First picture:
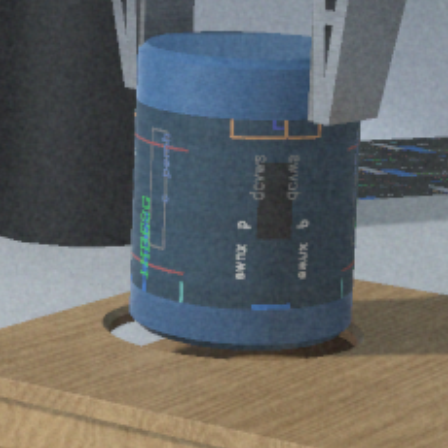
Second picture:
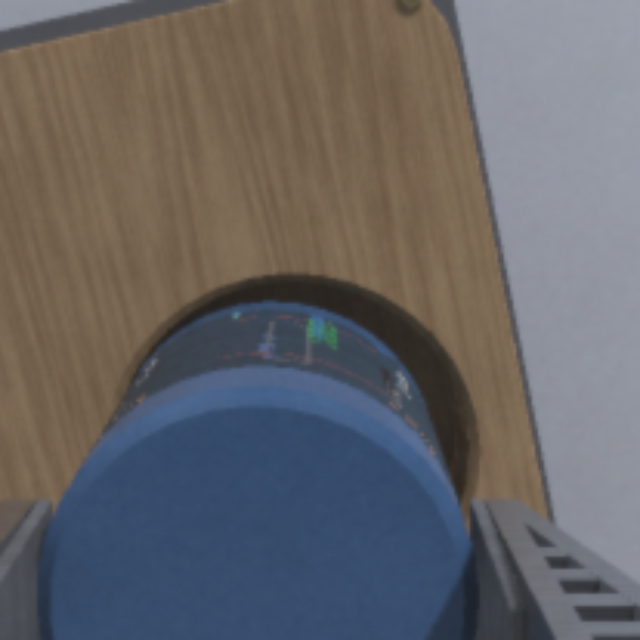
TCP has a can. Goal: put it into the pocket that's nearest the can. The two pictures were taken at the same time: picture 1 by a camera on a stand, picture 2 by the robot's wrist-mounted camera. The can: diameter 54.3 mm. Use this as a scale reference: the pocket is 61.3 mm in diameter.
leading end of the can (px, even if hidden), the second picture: (274, 457)
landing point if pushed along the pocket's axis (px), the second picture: (274, 454)
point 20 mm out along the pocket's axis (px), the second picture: (292, 497)
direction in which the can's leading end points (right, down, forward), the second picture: [0.00, -0.18, 0.98]
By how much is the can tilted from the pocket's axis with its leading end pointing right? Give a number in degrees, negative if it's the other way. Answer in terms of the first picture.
1
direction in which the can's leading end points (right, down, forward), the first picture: [-0.03, 0.99, 0.13]
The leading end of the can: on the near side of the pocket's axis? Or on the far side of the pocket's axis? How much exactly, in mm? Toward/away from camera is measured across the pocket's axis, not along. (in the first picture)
2.7 mm to the near side
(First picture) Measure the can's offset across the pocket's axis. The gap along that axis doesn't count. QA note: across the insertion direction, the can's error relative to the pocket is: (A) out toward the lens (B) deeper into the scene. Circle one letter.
A
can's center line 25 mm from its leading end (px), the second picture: (269, 501)
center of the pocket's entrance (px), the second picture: (292, 459)
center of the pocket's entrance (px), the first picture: (232, 327)
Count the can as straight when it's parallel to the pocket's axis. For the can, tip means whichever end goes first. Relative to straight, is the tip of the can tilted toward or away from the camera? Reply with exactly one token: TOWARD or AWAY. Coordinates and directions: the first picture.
AWAY
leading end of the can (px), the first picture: (240, 321)
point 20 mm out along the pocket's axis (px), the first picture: (237, 247)
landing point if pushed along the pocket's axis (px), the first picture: (239, 330)
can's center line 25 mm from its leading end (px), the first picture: (243, 221)
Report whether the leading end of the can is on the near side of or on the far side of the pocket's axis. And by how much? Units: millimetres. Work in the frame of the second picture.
0.8 mm to the near side
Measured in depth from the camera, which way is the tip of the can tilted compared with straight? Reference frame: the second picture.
Away from the camera
